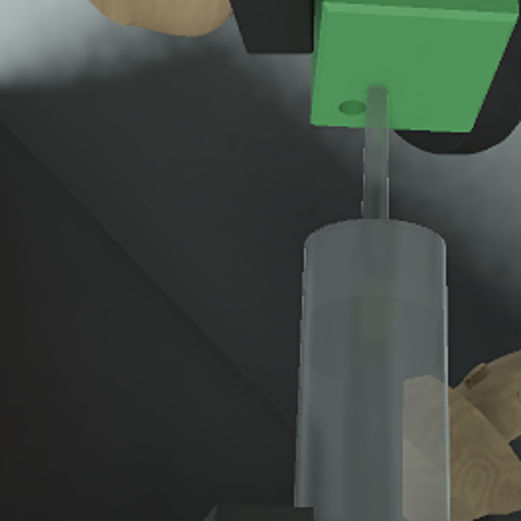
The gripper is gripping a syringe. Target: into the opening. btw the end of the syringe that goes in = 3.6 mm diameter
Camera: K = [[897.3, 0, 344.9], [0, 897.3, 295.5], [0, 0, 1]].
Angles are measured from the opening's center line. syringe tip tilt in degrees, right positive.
2
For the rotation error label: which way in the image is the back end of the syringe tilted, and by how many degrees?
Left, 2°
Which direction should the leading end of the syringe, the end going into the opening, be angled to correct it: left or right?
left
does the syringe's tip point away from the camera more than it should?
no
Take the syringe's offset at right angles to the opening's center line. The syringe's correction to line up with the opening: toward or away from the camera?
Away
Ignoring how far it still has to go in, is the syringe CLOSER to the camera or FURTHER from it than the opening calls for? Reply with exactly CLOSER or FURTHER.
CLOSER
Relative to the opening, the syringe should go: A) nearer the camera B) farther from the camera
B
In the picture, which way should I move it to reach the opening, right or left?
left
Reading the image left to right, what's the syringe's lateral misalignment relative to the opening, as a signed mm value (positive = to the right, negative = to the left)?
+3.5 mm
